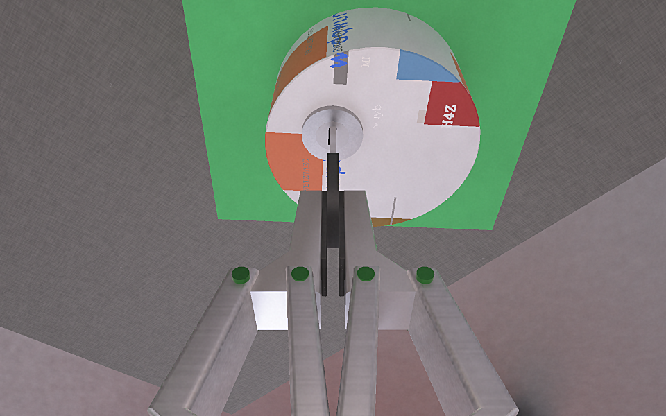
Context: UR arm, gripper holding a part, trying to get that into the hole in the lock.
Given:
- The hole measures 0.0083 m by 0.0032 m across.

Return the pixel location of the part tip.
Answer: [332, 129]
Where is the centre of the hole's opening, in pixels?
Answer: [332, 136]
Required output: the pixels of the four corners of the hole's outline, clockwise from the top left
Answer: [328, 127], [336, 127], [335, 145], [328, 144]
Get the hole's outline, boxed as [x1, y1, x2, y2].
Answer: [328, 127, 336, 145]
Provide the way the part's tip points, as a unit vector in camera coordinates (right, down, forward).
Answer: [0.00, -0.67, 0.74]
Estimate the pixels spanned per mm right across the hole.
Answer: 2.5
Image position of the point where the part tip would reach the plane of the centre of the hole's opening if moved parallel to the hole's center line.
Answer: [333, 127]
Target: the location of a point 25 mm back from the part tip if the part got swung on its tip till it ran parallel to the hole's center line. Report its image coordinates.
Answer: [331, 166]
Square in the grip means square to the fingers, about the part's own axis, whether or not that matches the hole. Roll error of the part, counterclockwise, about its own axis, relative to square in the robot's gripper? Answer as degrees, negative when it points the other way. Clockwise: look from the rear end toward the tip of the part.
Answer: 0.0
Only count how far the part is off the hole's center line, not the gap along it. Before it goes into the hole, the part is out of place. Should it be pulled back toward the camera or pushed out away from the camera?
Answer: Pushed out
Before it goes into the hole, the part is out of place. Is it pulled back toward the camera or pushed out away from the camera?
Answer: Pulled back
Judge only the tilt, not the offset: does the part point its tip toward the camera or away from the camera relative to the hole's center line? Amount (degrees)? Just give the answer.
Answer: 0.5 deg toward
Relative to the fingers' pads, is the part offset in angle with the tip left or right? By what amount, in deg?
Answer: 0.0 deg
